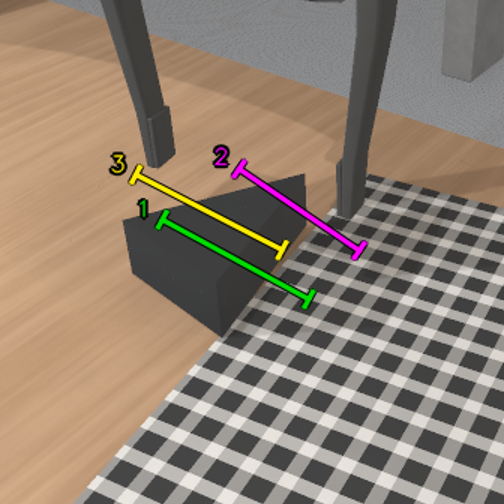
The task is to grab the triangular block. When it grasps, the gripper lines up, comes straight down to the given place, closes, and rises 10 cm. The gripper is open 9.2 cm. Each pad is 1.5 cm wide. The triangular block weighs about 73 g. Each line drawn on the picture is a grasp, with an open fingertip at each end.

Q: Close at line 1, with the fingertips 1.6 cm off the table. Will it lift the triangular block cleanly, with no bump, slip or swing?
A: Yes
